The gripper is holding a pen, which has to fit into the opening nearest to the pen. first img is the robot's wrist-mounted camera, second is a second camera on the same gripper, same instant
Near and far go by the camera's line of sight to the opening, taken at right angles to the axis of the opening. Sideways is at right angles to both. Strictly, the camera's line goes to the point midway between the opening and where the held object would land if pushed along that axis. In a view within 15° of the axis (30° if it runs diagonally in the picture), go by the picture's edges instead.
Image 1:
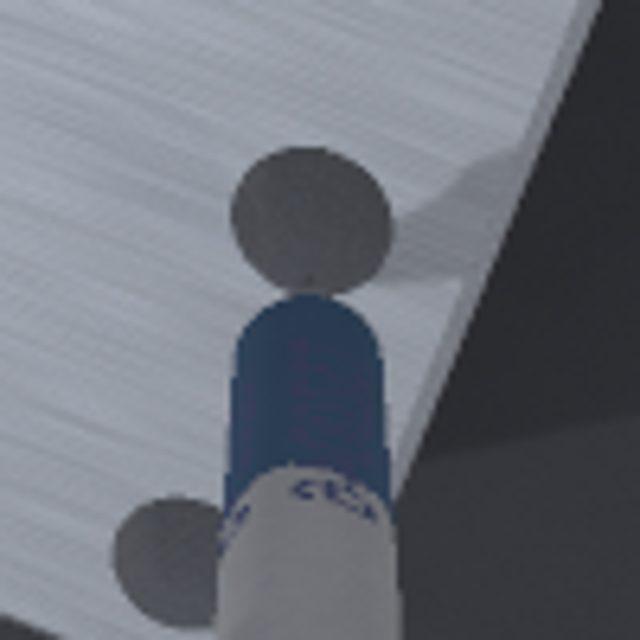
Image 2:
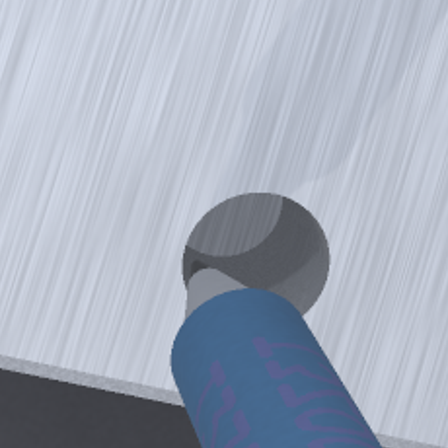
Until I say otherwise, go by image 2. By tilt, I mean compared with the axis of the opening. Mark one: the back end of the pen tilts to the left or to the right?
right

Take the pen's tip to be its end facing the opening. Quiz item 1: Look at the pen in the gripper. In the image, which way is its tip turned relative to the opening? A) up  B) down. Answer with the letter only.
A

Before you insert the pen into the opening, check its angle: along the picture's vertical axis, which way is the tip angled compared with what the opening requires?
Up

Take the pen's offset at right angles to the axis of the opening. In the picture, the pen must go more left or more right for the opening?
More right
